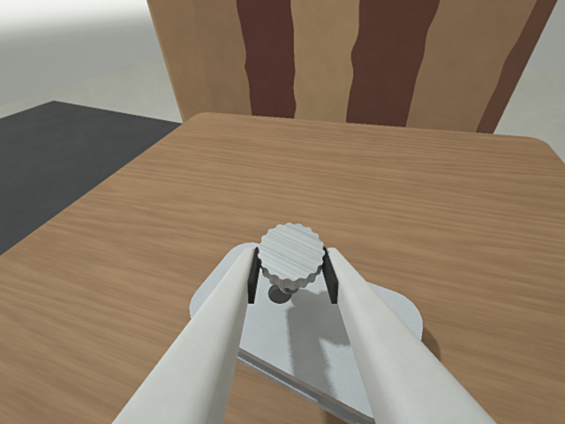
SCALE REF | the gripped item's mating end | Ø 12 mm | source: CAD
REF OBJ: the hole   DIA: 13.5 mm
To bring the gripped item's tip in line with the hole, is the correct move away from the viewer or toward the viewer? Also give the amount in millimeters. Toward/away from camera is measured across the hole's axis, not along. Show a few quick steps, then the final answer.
Lower end at (289, 283), hole at (280, 292)
Gap along the axis ≈ 9.9 mm
Pushed straight in, it lands at (290, 294)
Its miss has a component of 2.6 px toward the viewer
Scale that way ≈ 1.6 px/mm
Offset = 2.6 / 1.6 = 1.6 mm
So: Away, 1.6 mm
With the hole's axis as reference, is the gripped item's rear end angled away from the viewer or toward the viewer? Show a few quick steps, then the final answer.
If it were straight, the gripped item would be seen about 34° from end-on
It's seen about 25° from end-on
Its rear end leans 34 - 25 = 9° toward the viewer, so its lower end points away from the viewer
So: Toward
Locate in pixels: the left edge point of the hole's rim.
(268, 293)
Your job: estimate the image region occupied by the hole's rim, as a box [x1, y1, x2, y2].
[268, 282, 292, 303]
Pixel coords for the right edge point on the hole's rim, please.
(292, 291)
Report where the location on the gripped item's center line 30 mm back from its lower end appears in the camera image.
(291, 254)
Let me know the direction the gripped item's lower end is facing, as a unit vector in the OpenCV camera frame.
[0.00, 0.64, 0.77]
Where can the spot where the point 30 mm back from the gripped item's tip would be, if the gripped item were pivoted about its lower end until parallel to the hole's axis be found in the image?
(287, 245)
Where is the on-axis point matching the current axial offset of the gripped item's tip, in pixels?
(279, 282)
